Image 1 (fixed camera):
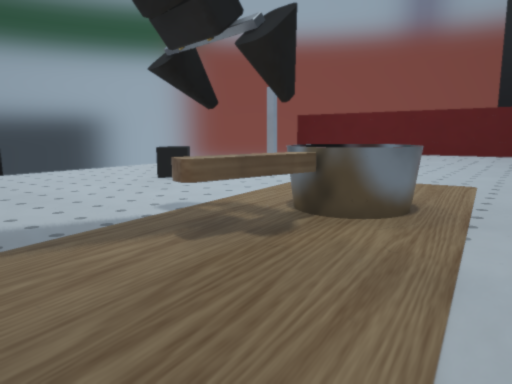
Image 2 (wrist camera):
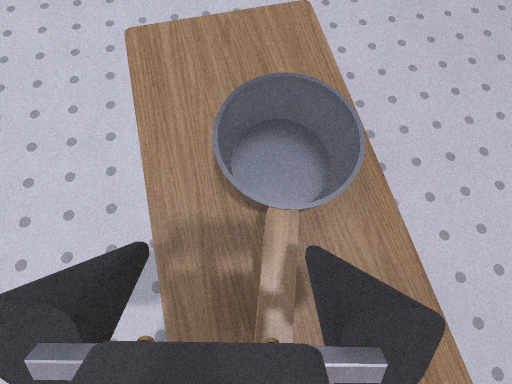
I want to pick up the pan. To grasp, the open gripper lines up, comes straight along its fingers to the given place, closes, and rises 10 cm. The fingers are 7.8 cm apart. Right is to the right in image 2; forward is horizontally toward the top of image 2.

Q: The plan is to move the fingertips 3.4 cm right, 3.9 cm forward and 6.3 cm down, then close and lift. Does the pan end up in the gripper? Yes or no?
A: Yes
